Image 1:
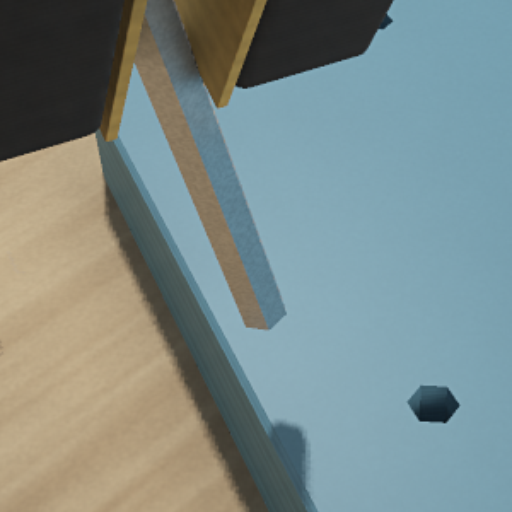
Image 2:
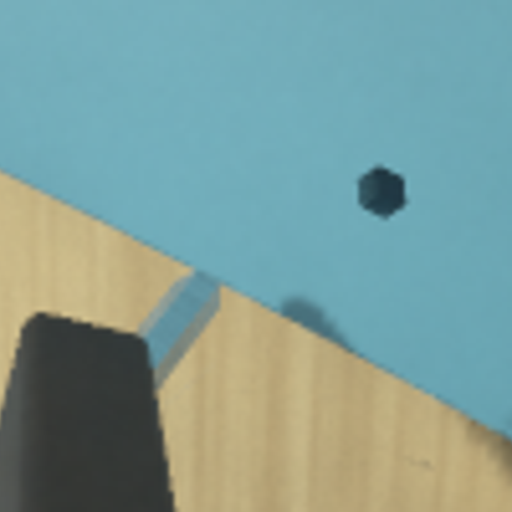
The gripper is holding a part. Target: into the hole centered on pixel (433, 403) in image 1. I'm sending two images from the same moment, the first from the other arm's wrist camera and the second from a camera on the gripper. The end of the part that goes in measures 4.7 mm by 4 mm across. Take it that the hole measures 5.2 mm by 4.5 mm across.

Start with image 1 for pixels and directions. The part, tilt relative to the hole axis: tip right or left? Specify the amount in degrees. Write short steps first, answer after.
Tip at (264,312)
30 mm back along its center line: (179,97)
If it were straight, that would be at (240,46)
The difference has a component of 56.5 px left
At about 13.08 px/mm, that's 56.5 / 13.08 = 4.3 mm
Its back end leans asin(4.3 / 30) = 8° that way, so its tip points right
Answer: Right, 8°

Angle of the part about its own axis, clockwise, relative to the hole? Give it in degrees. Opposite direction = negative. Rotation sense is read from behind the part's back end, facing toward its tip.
10

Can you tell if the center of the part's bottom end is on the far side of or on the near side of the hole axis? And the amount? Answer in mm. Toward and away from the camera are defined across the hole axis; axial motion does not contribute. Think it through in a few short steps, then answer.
Image 1: tip at (264,312), hole at (433,403)
Image 2: tip at (199,291), hole at (381,192)
Let g be the gap along the axis, d the offset away from image 1's camera, and s the offset to the right in image 1
s ≈ -16.1 mm
In image 1 it looks 7.3 mm out along the axis: 0.63 g + 0.77 d + 0.09 s = 7.3
In image 2 it looks -1.3 mm across the axis (down is positive): -0.99 d - 0.12 s = -1.3
Solving: g = 9.9 mm, d = 3.3 mm
Answer: Far side, 3.3 mm

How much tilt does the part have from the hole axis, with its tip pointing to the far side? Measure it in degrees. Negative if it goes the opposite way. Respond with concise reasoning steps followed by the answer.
Tip at (264,312)
30 mm back along its center line: (179,97)
If it were straight, that would be at (240,46)
The difference has a component of 41.1 px to the near side
At about 7.64 px/mm, that's 41.1 / 7.64 = 5.4 mm
Its back end leans asin(5.4 / 30) = 10° that way, so its tip points to the far side
Answer: 10
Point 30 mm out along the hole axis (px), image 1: (447,167)
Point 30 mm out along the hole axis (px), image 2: (270,263)
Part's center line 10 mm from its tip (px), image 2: (158,344)
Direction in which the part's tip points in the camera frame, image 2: [0.35, -0.61, 0.71]
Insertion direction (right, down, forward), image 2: [0.38, -0.41, 0.83]
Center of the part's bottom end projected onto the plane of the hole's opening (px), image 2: (238,267)
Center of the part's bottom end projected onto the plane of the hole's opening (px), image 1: (270,379)
